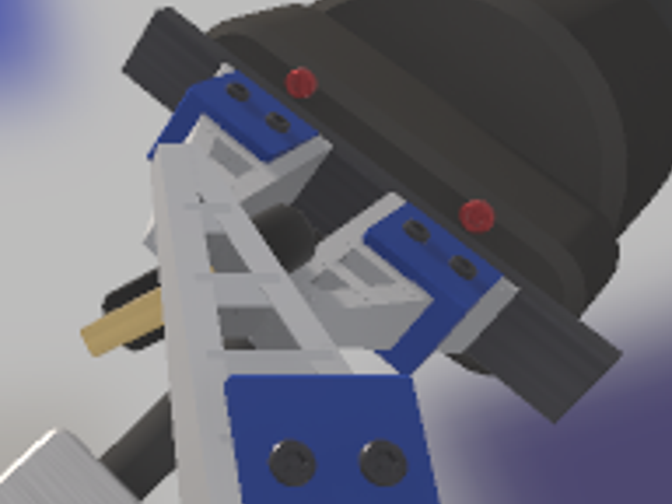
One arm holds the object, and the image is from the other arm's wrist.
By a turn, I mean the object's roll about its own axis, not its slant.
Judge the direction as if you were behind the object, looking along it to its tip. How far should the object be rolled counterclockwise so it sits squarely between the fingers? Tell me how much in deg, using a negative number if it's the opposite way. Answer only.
-23
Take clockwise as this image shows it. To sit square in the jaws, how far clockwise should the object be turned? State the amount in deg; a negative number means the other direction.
-23
